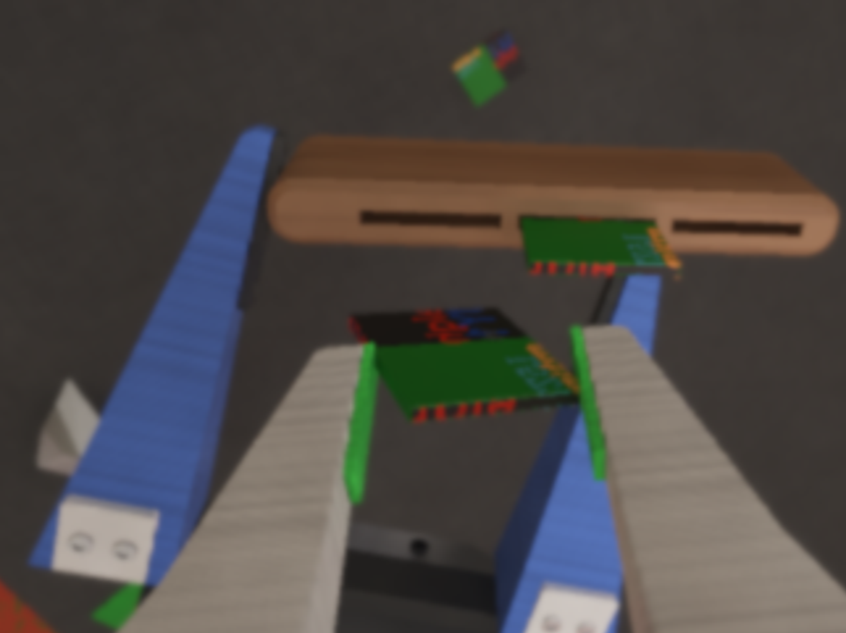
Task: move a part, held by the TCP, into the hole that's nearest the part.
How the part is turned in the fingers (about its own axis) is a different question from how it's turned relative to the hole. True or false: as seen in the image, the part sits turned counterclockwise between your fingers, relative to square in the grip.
False

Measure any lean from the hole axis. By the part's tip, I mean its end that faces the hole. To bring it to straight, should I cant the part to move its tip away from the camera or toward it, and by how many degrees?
Tip toward the camera, 7.9°

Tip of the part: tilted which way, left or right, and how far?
19.2° to the left

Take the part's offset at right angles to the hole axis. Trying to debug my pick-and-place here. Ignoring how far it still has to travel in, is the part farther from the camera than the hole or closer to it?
Farther

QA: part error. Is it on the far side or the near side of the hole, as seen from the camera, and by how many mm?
Far side, 9.1 mm

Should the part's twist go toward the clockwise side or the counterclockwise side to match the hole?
counterclockwise

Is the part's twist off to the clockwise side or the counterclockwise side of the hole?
clockwise

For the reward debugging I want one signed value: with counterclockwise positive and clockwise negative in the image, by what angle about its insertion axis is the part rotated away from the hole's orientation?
-4.9°
